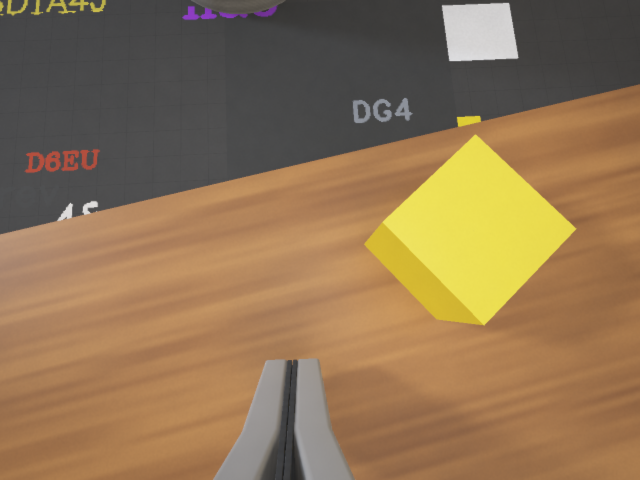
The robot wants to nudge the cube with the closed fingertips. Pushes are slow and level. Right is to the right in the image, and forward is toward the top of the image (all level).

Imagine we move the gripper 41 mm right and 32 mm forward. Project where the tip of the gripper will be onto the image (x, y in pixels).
(440, 271)

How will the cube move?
It slides, and turns counterclockwise by about 15° (seen from above).
